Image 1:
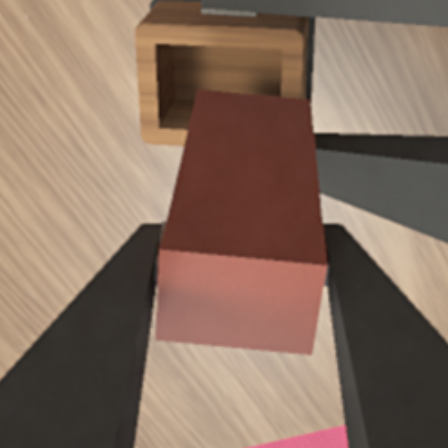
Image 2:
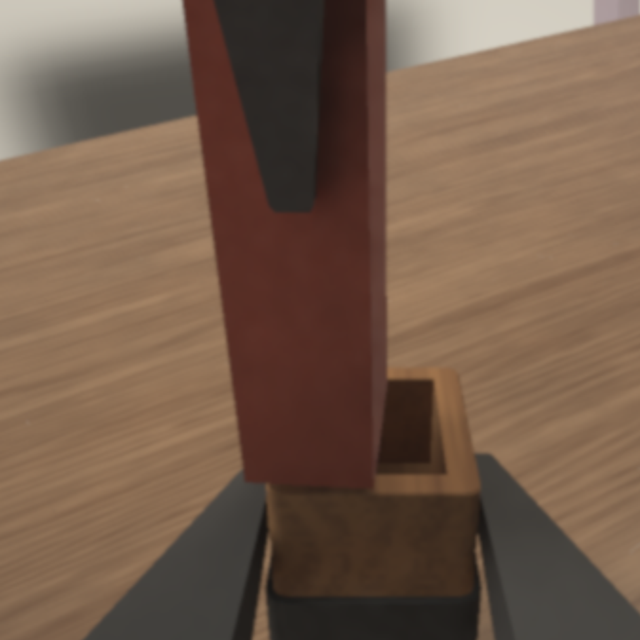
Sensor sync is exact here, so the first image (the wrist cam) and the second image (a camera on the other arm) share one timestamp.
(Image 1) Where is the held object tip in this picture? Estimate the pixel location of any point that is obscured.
(250, 129)
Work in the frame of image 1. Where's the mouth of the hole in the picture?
(218, 90)
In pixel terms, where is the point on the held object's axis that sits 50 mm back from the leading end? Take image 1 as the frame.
(243, 236)
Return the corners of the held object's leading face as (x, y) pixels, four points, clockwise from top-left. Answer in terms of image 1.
(197, 88), (310, 99), (301, 169), (192, 158)
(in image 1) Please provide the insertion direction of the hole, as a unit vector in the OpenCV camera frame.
[0.14, -0.43, 0.89]
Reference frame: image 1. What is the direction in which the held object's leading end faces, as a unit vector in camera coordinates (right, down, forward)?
[0.04, -0.45, 0.89]
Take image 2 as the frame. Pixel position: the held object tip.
(321, 428)
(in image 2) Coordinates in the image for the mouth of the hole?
(373, 421)
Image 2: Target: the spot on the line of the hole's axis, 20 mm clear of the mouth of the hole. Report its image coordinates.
(373, 322)
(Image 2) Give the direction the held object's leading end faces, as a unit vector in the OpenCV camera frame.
[0.01, 0.84, 0.55]
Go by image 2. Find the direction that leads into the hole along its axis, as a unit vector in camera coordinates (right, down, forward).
[0.00, 0.89, 0.46]
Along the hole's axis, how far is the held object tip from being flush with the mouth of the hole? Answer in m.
0.004 m
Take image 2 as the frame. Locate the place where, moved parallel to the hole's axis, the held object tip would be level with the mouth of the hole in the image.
(322, 449)
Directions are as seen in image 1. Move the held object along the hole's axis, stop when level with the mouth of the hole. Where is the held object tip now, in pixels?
(252, 123)
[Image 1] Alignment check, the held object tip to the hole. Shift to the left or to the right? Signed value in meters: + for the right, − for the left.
-0.012
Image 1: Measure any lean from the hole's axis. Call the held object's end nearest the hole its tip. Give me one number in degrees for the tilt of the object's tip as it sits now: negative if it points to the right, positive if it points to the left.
+6°
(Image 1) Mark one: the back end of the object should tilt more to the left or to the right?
left
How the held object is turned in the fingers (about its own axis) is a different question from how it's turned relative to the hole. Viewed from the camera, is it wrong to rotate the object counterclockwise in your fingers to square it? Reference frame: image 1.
No
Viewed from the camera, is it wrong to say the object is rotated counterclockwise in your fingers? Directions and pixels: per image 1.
Yes
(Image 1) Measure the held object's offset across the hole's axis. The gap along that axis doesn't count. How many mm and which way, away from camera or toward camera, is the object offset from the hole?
5 mm away from the camera.
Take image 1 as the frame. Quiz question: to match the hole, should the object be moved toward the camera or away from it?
Toward it
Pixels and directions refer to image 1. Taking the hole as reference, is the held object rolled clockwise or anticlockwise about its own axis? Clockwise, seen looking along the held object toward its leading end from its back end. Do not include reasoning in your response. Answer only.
Clockwise
